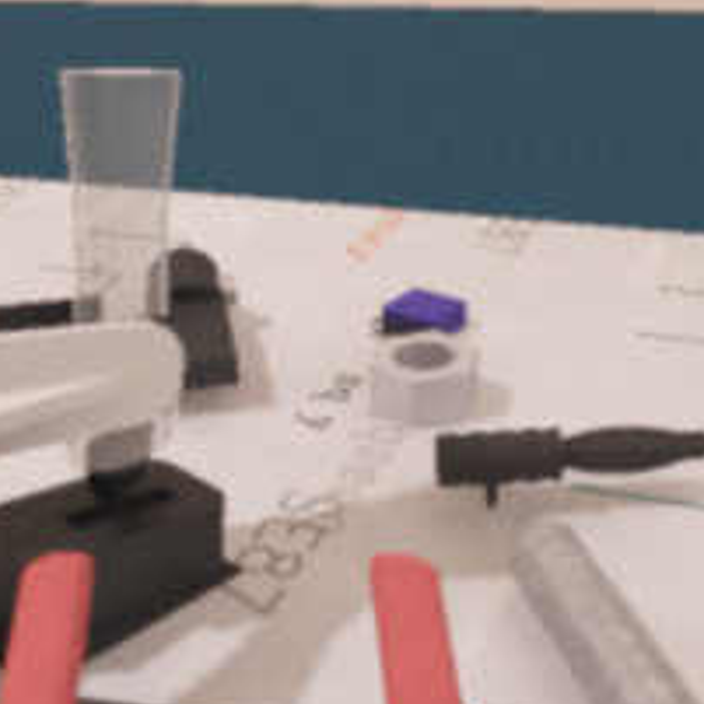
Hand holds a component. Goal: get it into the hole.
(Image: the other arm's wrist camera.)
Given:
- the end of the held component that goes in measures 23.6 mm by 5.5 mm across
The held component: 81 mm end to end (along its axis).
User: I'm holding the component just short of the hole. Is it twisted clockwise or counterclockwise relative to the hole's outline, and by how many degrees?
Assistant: Counterclockwise, 32 degrees.
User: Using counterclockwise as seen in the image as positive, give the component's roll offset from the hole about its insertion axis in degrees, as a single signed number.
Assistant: 32
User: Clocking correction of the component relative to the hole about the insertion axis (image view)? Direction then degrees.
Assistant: CW 32 deg
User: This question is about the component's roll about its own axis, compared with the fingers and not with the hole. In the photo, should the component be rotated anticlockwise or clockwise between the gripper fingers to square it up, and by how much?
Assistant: It should be rotated 32° clockwise between the fingers.
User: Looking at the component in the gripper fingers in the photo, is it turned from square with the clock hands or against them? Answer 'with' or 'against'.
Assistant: against
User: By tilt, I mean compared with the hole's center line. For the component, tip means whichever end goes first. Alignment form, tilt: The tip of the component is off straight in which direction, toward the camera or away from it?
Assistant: The tip is off straight by 7° toward the camera.
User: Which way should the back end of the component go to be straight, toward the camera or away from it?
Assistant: Toward the camera, by 7°.
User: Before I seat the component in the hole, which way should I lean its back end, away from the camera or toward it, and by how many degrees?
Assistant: Toward the camera, by 7 degrees.
